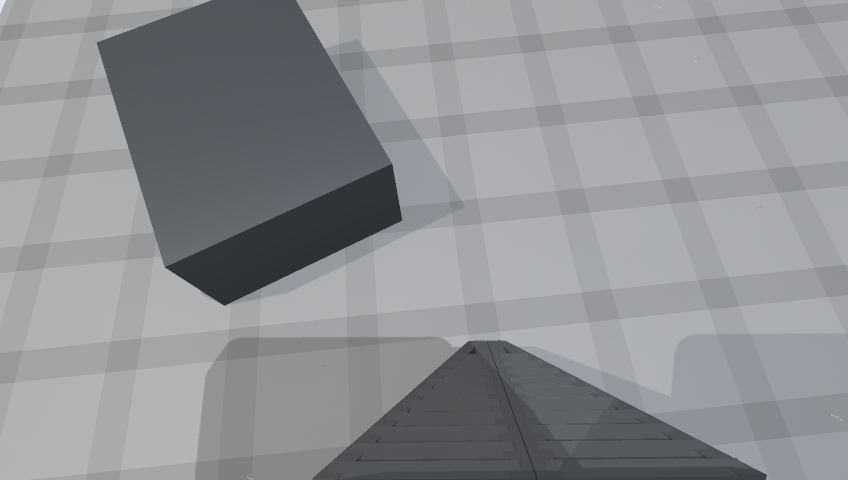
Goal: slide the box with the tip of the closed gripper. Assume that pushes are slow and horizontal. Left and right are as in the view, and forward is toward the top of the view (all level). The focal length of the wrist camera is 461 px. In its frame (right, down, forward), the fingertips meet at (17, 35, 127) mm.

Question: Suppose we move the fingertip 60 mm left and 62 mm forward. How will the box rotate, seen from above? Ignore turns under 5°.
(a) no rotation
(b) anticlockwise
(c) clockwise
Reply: a
